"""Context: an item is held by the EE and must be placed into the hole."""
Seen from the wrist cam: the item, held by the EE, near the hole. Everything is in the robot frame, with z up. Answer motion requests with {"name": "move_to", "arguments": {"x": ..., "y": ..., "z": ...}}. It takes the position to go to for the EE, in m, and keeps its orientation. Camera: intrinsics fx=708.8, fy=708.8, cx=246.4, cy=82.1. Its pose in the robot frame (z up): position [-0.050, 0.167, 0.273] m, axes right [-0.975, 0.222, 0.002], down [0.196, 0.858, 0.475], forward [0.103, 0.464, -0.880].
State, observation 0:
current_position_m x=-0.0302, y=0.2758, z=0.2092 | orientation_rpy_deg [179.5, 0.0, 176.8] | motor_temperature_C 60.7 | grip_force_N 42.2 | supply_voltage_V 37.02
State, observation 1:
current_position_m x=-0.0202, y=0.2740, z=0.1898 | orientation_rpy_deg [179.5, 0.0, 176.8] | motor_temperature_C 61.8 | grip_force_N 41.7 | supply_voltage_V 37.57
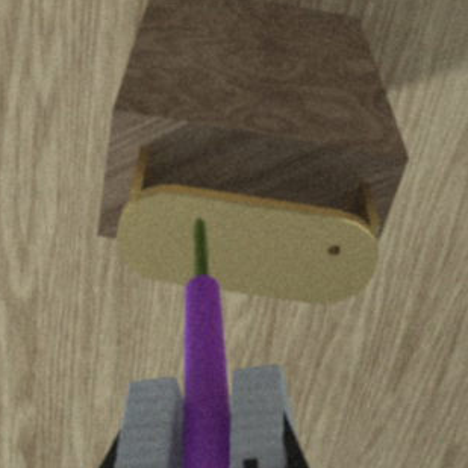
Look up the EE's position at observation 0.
x=-0.0302, y=0.2758, z=0.2092
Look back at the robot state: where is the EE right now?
x=-0.0202, y=0.2740, z=0.1898
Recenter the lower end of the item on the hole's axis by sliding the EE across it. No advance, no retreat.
{"name": "move_to", "arguments": {"x": -0.0552, "y": 0.3016, "z": 0.1898}}
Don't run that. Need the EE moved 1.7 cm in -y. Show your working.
Now at x=-0.0202, y=0.2740, z=0.1898
Move by x=0.0000, y=-0.0170, z=0.0000
x: -0.0202 + 0.0000 = -0.0202
y: 0.2740 - 0.0170 = 0.2570
z: 0.1898 + 0.0000 = 0.1898
Answer: {"name": "move_to", "arguments": {"x": -0.0202, "y": 0.2570, "z": 0.1898}}
